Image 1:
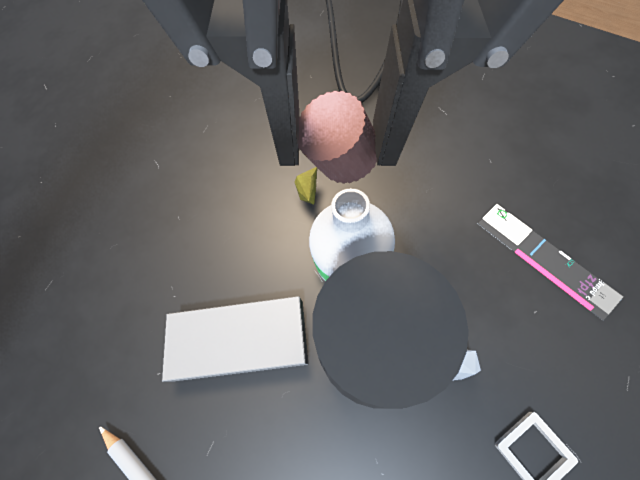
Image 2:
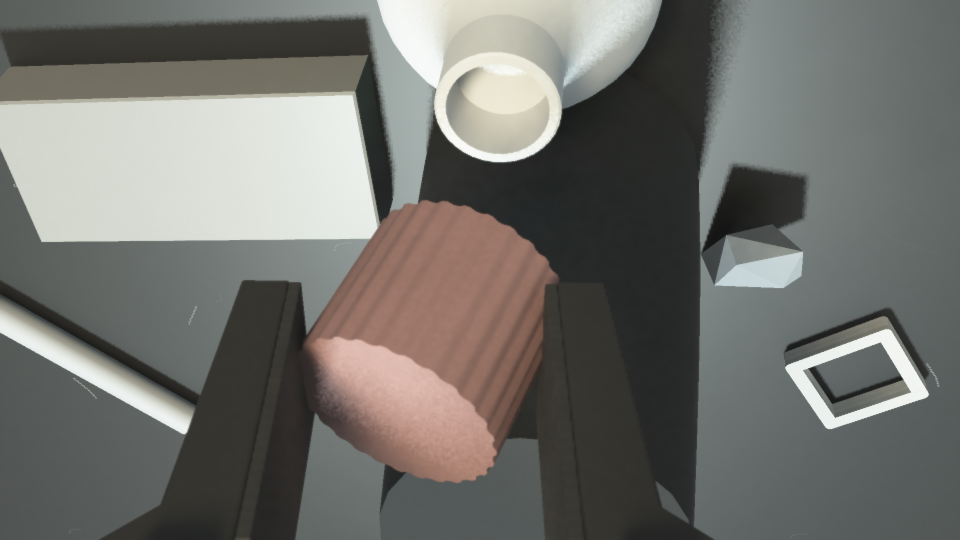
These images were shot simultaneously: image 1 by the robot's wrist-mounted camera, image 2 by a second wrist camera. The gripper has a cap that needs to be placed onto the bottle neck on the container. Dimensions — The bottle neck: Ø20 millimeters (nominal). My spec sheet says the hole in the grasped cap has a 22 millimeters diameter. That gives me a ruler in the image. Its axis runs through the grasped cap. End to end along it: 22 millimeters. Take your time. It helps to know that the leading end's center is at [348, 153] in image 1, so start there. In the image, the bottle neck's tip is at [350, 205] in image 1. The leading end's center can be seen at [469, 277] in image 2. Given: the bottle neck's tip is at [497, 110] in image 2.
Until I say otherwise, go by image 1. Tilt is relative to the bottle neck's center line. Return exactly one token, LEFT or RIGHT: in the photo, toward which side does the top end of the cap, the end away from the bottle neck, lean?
LEFT
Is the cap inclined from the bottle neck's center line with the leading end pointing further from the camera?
Yes
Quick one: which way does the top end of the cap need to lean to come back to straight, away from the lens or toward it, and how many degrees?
Away from the lens, 10°
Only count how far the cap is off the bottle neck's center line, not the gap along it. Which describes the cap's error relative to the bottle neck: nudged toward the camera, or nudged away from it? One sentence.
It's nudged away from the camera.
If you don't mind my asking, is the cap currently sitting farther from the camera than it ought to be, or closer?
farther
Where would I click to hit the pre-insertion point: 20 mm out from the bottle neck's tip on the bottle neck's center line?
[349, 184]
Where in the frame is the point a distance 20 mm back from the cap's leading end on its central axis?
[330, 128]
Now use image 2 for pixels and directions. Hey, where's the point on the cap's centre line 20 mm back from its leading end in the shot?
[399, 399]
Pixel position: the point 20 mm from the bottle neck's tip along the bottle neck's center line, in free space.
[485, 185]
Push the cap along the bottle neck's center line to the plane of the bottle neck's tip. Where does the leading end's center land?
[497, 103]
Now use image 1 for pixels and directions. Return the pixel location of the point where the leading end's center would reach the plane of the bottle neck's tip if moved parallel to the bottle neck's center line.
[350, 202]
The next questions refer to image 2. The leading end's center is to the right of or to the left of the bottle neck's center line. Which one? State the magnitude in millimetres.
Left, 0.2 mm
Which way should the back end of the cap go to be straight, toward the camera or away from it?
Toward the camera, by 12°.
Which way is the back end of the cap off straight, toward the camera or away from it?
Away from the camera, by 12°.
